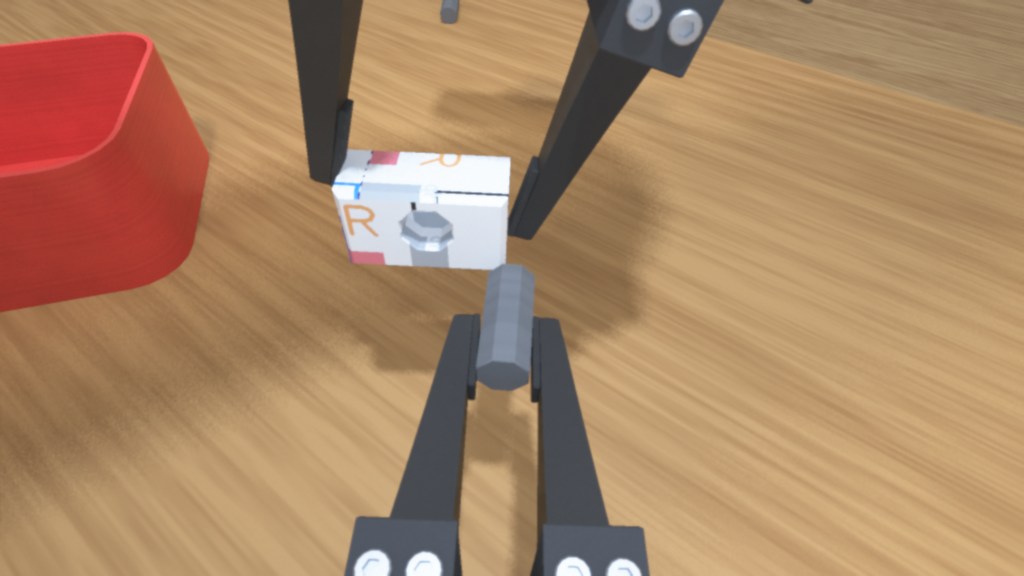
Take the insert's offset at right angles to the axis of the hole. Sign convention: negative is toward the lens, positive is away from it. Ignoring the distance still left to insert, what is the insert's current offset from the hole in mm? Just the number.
14.1
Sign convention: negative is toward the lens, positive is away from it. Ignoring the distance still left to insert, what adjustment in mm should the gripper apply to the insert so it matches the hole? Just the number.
-14.1
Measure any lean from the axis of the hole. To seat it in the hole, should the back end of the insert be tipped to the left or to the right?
right
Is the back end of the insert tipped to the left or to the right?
left
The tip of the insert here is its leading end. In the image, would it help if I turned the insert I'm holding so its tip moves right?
No
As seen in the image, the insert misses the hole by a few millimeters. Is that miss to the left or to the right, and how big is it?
To the right, 23.8 mm
